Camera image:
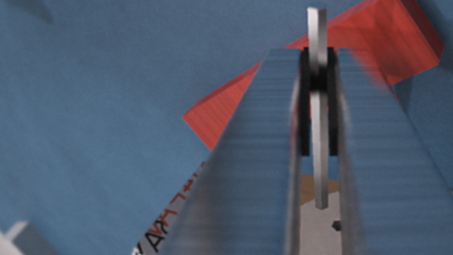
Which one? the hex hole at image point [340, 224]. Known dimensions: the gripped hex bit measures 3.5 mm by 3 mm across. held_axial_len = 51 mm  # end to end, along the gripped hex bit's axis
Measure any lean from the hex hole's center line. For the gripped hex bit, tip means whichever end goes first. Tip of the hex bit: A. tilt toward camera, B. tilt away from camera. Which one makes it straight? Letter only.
A
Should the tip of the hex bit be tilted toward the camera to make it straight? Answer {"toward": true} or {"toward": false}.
{"toward": true}
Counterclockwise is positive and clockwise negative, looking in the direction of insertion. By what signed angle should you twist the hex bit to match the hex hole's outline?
-23°
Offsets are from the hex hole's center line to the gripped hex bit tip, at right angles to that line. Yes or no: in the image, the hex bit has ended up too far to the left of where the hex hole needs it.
Yes
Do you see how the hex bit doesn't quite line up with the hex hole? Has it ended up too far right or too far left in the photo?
It's ended up too far left.
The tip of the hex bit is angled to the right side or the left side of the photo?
It is angled to the left side.
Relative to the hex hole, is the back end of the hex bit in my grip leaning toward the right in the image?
Yes
